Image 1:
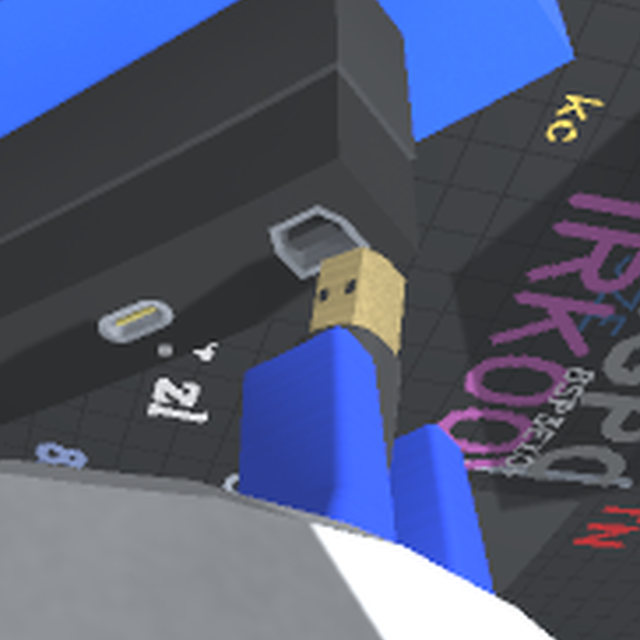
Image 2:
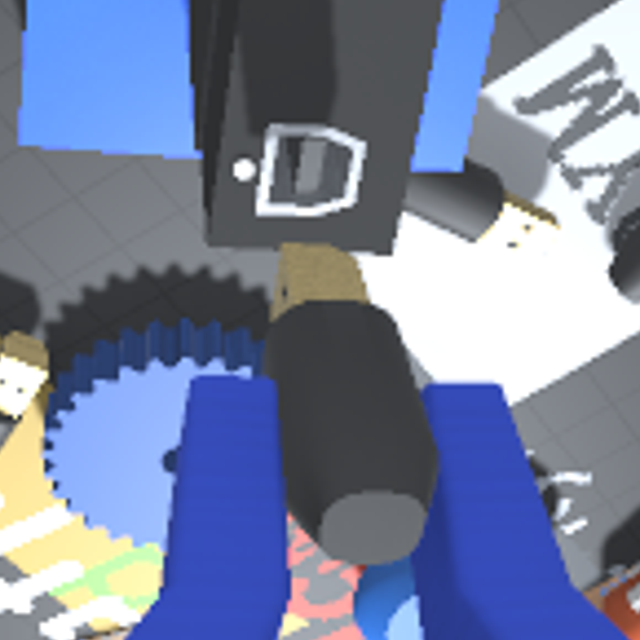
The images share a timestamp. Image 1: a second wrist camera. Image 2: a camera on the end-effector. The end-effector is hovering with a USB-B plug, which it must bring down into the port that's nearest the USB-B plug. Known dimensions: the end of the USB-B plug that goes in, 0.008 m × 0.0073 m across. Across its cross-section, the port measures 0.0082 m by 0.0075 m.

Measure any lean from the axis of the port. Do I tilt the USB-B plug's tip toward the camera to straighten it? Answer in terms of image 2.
Yes.

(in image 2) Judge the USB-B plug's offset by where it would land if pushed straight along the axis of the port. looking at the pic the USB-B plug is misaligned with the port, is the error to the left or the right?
to the left

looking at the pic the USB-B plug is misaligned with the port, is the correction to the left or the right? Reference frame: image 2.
to the right

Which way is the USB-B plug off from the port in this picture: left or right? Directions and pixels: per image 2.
left

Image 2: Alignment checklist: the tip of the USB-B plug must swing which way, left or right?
right

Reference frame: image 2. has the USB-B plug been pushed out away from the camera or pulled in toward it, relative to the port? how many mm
pushed out away from the camera, 6.3 mm

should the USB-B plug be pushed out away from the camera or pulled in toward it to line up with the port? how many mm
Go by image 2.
pulled in toward the camera, 6.3 mm

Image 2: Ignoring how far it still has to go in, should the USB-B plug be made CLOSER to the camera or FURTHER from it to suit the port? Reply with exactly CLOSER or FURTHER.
CLOSER
